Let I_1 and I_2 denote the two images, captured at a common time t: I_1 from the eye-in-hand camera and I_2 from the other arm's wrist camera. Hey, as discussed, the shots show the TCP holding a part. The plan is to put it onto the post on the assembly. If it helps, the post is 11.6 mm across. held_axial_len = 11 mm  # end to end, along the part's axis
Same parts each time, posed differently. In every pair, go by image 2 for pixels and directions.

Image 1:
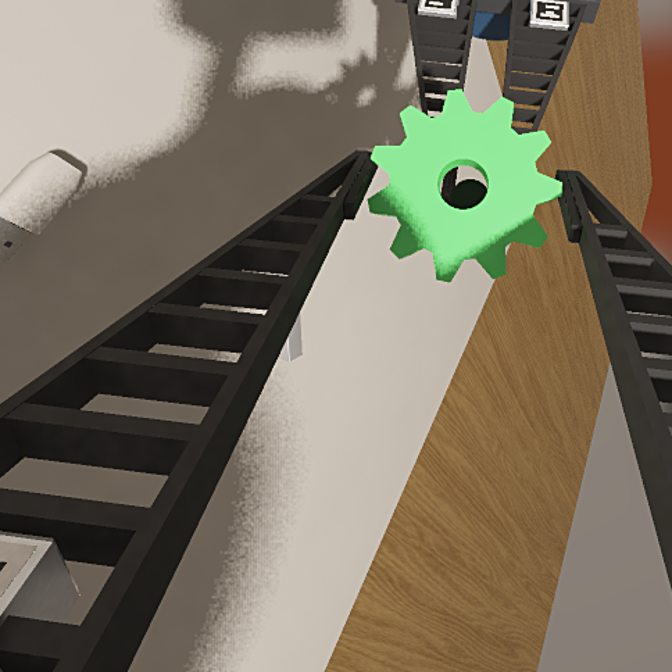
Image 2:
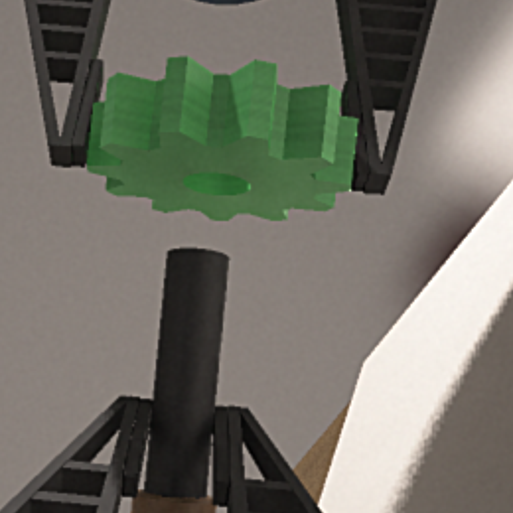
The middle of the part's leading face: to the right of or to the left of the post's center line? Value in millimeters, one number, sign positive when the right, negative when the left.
2.1
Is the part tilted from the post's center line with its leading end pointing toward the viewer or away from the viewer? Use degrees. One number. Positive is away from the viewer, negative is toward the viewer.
1
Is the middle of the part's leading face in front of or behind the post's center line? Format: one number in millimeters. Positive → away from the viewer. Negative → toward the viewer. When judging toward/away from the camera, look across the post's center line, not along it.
-1.5
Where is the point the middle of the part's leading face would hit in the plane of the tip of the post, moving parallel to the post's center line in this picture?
(209, 255)

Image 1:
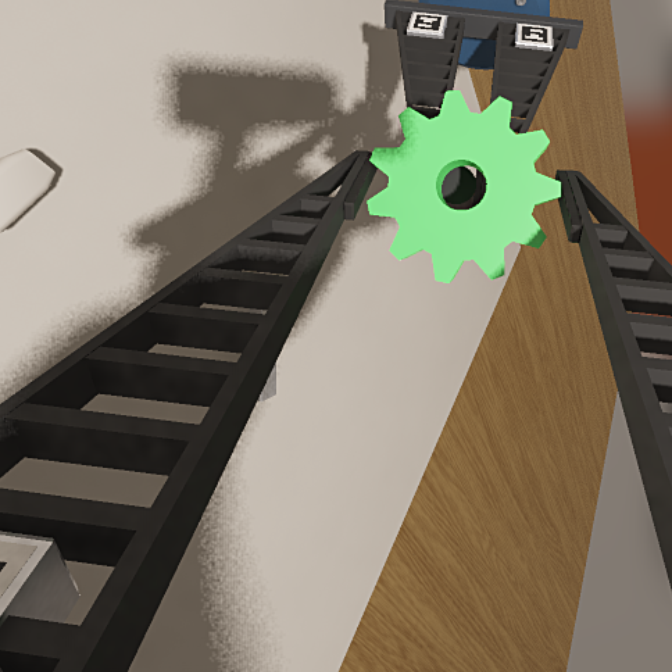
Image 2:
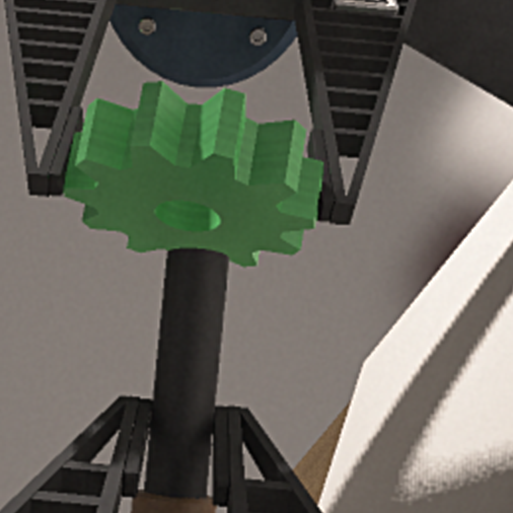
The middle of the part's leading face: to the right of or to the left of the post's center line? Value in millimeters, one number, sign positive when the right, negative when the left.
-2.7
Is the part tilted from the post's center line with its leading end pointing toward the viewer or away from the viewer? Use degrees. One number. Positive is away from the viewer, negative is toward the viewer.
-9
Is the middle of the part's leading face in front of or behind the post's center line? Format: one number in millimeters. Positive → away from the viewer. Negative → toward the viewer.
2.9
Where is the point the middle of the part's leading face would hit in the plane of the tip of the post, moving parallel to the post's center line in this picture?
(183, 258)

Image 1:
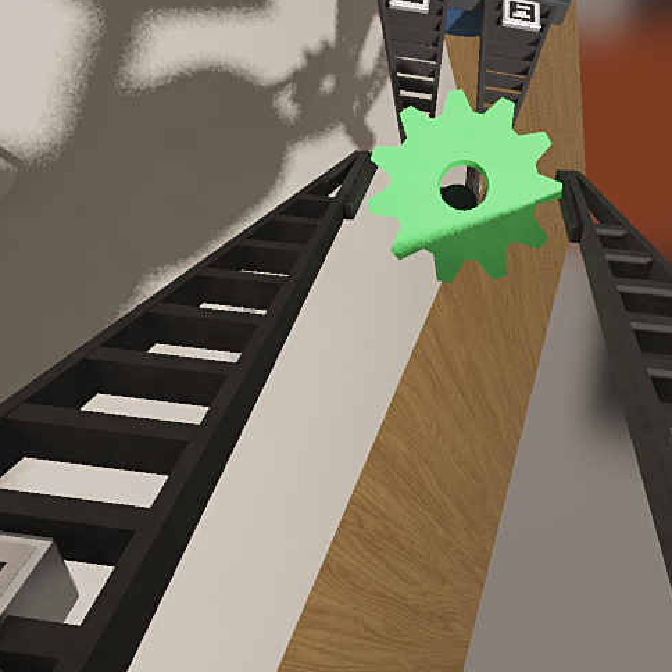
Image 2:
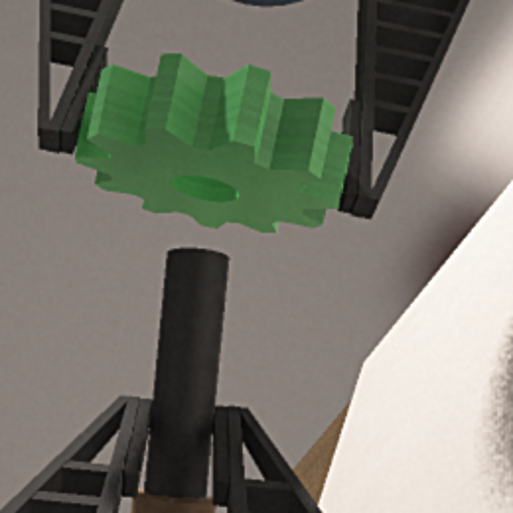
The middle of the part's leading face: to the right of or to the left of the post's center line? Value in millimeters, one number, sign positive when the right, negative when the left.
0.1
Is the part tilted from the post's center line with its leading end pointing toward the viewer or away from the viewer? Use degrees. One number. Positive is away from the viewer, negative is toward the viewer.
0
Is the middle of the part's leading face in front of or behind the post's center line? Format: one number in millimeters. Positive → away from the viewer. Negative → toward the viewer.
-3.6
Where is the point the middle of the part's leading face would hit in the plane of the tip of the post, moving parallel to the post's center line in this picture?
(198, 251)

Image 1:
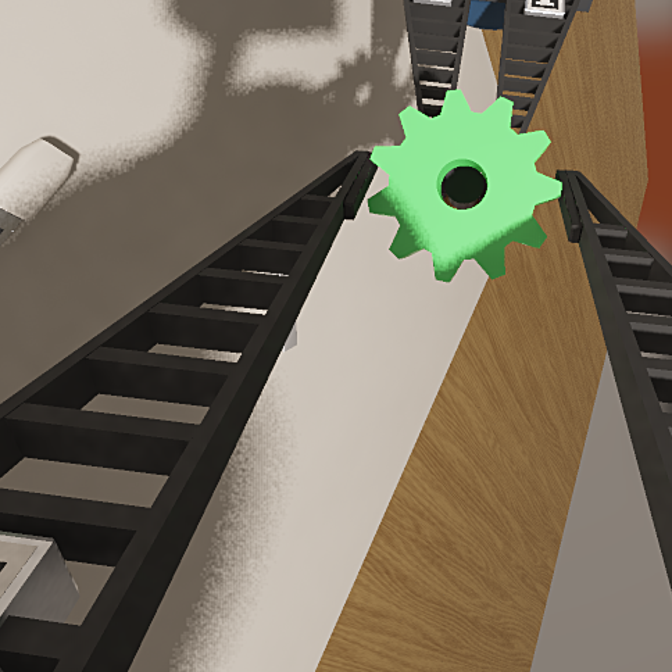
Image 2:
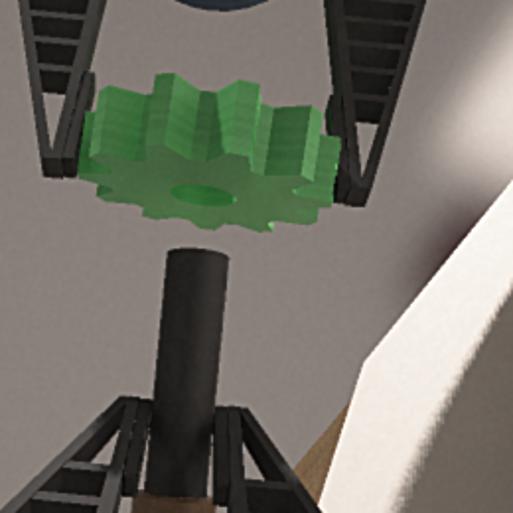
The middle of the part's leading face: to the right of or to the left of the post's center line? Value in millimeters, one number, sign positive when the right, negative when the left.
-0.2
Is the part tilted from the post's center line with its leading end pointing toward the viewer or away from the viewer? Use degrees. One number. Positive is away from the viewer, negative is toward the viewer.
1
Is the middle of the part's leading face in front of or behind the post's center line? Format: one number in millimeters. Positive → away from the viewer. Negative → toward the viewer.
2.4
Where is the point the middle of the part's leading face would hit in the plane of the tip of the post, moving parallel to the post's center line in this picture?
(196, 258)
